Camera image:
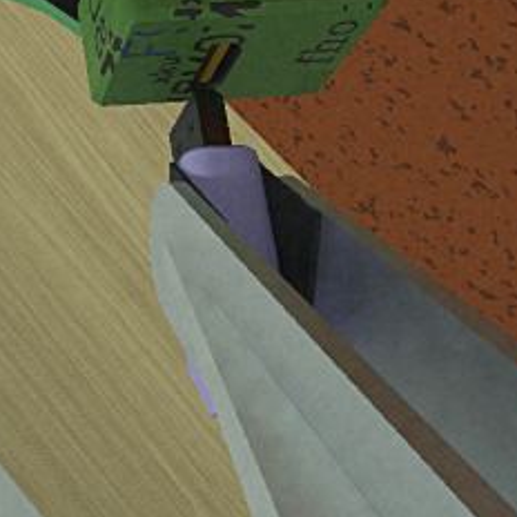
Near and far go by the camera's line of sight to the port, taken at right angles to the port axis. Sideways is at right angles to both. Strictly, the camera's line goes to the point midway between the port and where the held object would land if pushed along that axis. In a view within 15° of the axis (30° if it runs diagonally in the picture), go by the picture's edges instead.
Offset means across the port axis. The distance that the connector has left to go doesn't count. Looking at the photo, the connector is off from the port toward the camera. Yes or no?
No
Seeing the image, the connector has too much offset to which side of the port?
The left
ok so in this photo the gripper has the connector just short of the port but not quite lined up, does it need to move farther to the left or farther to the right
farther to the right
